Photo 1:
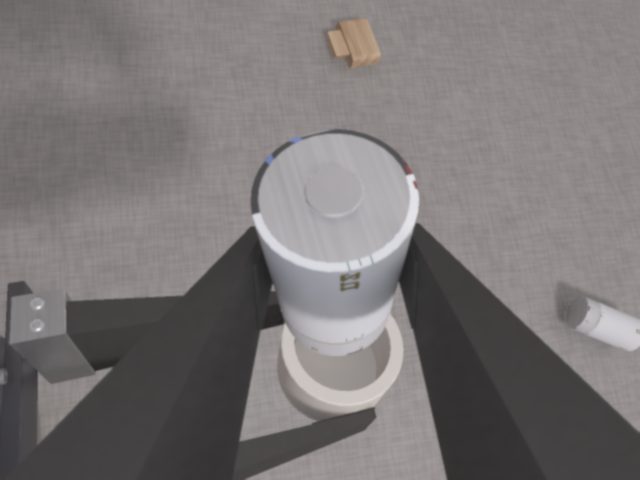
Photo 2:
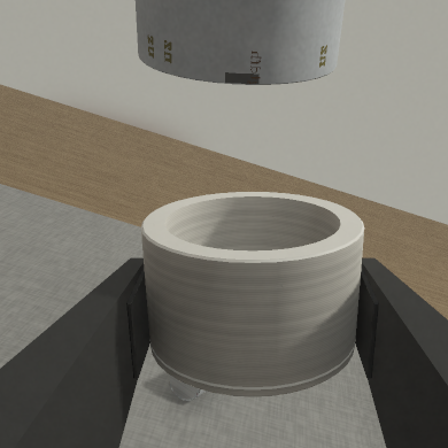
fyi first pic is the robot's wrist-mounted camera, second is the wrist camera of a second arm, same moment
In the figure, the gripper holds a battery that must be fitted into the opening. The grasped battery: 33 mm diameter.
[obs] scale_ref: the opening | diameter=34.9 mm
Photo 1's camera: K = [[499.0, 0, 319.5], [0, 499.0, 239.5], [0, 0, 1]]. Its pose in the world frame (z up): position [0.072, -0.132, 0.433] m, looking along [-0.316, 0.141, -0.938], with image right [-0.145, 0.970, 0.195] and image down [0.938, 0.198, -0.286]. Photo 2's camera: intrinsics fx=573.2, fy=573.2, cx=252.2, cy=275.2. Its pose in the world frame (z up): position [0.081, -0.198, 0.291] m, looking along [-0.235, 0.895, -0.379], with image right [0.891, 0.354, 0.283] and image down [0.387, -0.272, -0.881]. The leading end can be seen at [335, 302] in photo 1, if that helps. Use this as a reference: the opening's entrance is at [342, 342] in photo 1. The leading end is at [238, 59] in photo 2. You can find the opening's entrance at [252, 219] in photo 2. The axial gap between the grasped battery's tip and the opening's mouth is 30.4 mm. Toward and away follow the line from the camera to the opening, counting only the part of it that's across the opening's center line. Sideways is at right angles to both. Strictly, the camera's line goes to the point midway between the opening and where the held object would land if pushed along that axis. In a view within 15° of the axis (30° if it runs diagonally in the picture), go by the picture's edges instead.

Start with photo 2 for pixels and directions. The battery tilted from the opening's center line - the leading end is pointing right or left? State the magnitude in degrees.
left, 2.9°

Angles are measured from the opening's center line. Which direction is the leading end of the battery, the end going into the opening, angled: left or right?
left

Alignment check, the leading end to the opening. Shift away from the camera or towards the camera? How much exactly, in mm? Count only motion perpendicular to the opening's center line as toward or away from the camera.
away, 7 mm

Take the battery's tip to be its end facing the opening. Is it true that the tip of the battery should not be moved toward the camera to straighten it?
No

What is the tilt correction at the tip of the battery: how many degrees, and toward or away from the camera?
10.3° toward the camera

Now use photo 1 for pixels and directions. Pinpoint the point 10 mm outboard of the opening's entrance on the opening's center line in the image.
[347, 331]

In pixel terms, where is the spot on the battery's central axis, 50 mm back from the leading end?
[334, 221]

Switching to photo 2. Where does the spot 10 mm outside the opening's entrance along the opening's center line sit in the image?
[252, 170]

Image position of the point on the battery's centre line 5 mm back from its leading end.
[239, 27]

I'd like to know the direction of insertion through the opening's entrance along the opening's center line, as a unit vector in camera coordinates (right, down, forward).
[0.00, 0.92, 0.39]

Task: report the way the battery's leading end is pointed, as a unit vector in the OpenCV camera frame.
[-0.05, 0.83, 0.55]

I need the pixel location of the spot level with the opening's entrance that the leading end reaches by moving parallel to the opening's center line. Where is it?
[239, 230]

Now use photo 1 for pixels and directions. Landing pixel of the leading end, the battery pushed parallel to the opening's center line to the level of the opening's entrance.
[322, 339]
